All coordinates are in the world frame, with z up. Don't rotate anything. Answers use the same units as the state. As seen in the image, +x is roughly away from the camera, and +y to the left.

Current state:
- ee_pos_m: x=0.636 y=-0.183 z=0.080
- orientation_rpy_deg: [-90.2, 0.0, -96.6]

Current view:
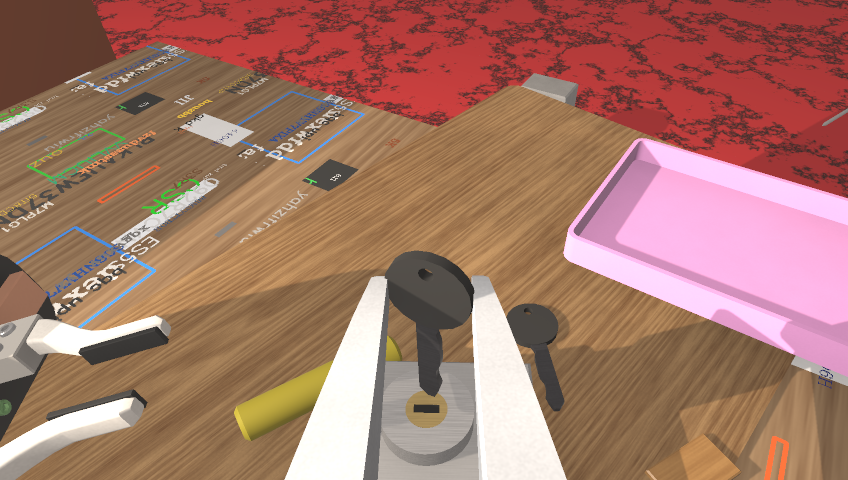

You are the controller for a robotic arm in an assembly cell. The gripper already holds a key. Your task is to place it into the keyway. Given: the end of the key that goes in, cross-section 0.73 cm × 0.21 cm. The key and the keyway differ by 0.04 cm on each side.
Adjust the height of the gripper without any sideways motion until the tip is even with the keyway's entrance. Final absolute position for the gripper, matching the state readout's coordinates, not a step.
x=0.636 y=-0.183 z=0.068
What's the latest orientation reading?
[-90.2, 0.0, -96.6]
